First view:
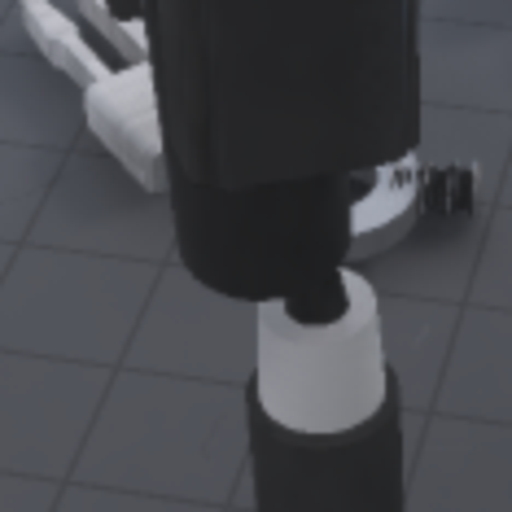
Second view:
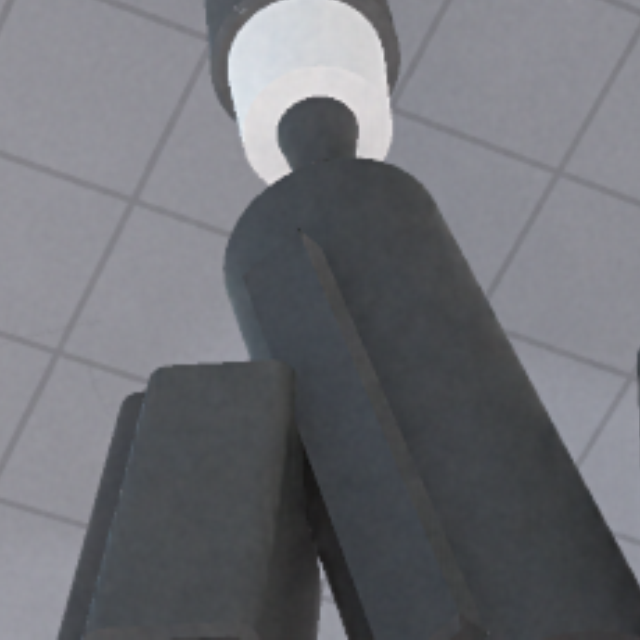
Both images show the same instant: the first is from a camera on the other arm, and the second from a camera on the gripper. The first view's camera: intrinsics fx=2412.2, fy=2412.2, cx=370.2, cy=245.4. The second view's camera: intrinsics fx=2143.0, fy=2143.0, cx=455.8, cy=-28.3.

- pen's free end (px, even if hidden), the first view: [312, 245]
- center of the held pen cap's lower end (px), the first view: [264, 234]
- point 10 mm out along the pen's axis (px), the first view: [307, 163]
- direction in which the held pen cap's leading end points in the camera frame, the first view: [0.04, 0.64, 0.76]
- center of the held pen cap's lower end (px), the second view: [334, 253]
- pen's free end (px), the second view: [326, 181]
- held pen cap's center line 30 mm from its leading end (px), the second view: [451, 521]
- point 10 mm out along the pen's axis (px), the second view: [338, 254]
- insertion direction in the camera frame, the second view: [-0.14, -0.41, 0.90]
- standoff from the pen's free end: 3 mm
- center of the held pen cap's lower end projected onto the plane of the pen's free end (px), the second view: [331, 234]
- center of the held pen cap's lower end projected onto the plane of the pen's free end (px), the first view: [266, 255]
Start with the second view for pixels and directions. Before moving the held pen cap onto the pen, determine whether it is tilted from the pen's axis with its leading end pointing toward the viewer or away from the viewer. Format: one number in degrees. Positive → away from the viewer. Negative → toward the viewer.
-3
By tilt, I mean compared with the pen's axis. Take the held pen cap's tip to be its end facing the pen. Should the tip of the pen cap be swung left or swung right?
It should be swung right.
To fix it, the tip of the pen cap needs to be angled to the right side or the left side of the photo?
It needs to be angled to the right side.
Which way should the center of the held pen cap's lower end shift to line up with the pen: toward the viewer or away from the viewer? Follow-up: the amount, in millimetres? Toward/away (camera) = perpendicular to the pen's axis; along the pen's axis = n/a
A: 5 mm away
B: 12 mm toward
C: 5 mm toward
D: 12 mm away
C
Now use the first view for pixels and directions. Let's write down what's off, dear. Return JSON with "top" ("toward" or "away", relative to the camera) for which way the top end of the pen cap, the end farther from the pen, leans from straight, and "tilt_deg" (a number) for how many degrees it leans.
{"top": "toward", "tilt_deg": 9}
